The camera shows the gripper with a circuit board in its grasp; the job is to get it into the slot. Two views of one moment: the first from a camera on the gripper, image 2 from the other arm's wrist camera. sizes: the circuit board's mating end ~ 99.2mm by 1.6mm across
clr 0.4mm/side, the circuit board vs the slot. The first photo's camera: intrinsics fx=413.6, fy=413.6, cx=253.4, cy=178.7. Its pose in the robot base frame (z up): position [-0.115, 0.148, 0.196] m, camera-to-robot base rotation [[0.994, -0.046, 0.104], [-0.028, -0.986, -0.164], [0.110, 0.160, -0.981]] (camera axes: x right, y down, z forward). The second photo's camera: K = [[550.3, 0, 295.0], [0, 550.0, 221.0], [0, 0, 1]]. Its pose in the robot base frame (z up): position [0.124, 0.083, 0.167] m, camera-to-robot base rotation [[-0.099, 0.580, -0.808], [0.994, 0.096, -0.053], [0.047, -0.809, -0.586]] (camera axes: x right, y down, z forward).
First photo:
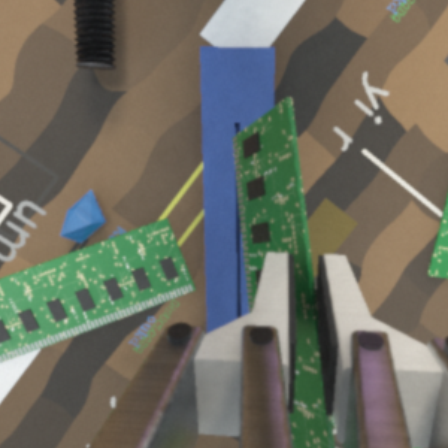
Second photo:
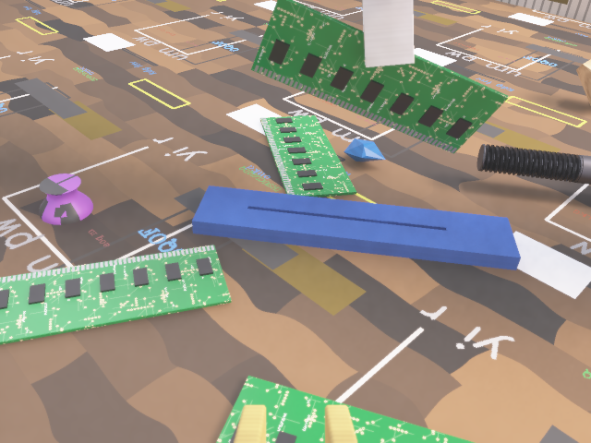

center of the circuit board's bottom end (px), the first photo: [247, 279]
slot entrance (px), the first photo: [238, 229]
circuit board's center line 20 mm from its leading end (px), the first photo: [276, 280]
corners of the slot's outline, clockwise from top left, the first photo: [234, 126], [239, 126], [241, 323], [237, 324]
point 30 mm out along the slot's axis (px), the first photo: [244, 250]
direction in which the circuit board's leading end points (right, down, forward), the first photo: [-0.43, 0.20, 0.88]
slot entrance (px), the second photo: [345, 217]
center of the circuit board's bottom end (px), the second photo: [356, 112]
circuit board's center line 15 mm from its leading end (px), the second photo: [371, 89]
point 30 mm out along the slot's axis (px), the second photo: [352, 165]
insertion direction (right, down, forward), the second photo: [-0.05, 0.81, 0.59]
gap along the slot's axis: 57 mm
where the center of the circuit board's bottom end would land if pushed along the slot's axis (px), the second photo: [343, 216]
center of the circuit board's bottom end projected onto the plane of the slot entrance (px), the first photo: [236, 231]
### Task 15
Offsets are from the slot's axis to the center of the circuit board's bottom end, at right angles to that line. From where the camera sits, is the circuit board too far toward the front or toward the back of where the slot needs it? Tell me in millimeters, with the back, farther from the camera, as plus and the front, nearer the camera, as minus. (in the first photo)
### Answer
+1 mm
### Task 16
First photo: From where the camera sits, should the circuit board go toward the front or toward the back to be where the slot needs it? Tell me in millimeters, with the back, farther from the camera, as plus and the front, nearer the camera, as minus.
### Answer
-1 mm
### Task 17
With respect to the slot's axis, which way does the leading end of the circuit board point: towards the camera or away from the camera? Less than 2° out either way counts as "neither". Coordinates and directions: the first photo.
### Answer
away
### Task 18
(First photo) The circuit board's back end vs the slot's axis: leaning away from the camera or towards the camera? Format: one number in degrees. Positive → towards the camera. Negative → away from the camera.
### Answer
+16
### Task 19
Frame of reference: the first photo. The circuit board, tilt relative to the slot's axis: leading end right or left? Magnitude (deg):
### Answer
24° left
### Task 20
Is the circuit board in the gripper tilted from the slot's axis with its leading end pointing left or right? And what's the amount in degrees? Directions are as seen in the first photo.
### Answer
24° left
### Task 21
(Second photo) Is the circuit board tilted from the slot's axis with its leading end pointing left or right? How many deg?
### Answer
20° left
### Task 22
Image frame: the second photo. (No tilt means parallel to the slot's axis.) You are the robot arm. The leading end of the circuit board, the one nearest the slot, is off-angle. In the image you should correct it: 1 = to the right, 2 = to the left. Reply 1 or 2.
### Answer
1
